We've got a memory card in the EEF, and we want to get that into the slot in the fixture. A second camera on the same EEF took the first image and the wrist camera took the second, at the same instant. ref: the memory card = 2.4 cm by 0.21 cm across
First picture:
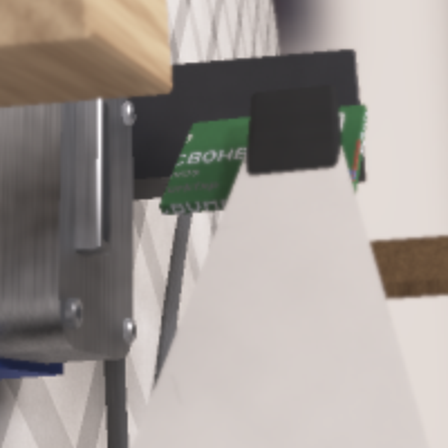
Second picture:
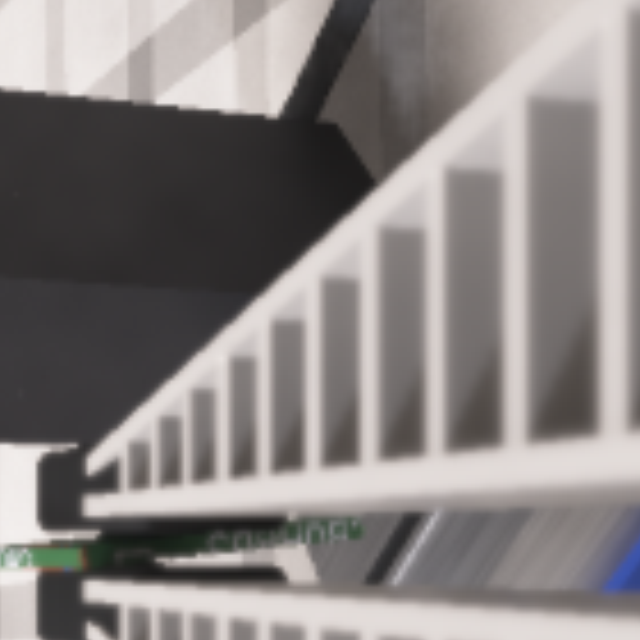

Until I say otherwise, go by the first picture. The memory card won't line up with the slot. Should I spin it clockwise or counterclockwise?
Spin it 39.7° counterclockwise.
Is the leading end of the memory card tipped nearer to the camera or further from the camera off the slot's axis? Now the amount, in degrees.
9.4° further
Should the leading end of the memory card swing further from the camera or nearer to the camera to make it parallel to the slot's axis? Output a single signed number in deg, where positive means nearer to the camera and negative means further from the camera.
9.4
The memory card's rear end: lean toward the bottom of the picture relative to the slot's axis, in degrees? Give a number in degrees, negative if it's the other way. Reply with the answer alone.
-1.1
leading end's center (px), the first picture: (178, 166)
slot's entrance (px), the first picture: (105, 170)
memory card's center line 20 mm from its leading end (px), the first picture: (290, 155)
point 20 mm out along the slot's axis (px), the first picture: (220, 161)
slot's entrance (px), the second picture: (401, 533)
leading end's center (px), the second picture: (297, 528)
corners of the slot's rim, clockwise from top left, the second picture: (443, 447), (452, 467), (363, 613), (356, 594)
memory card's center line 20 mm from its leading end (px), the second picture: (133, 546)
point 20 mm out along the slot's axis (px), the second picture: (234, 530)
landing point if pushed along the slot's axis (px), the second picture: (402, 530)
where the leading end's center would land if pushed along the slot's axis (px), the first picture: (106, 172)
